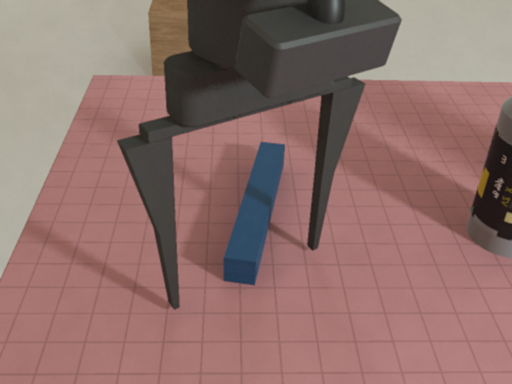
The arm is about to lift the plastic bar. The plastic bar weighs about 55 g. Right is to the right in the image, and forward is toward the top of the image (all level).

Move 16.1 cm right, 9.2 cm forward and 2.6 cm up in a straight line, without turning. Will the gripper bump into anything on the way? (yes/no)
yes
